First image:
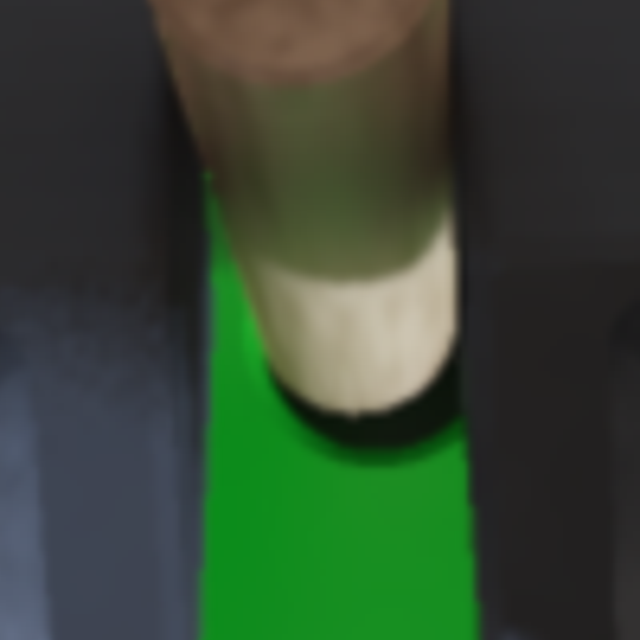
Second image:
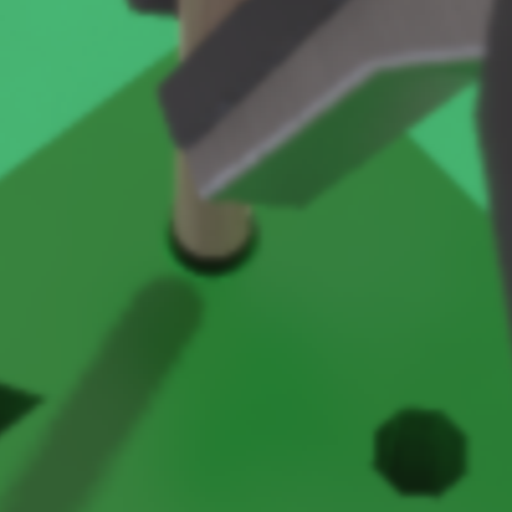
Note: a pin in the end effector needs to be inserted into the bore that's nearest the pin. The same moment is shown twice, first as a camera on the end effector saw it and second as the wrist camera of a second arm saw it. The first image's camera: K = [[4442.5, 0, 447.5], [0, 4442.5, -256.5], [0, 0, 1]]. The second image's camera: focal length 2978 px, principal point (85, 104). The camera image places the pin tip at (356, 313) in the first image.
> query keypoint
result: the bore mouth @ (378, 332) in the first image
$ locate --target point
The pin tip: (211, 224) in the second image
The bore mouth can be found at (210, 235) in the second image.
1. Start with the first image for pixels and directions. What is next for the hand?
Move the pin 0.7 mm right. Then slide it straight in.
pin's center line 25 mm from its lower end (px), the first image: (336, 195)
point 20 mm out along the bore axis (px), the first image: (365, 246)
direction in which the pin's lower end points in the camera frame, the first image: [0.00, 0.27, 0.96]
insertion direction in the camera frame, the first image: [0.00, 0.27, 0.96]
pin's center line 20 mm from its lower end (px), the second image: (216, 125)
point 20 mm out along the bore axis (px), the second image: (215, 137)
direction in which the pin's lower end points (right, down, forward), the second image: [0.02, 0.48, 0.88]
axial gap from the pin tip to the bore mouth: 3.7 mm
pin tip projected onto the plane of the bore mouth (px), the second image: (210, 242)
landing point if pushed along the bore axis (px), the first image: (358, 328)
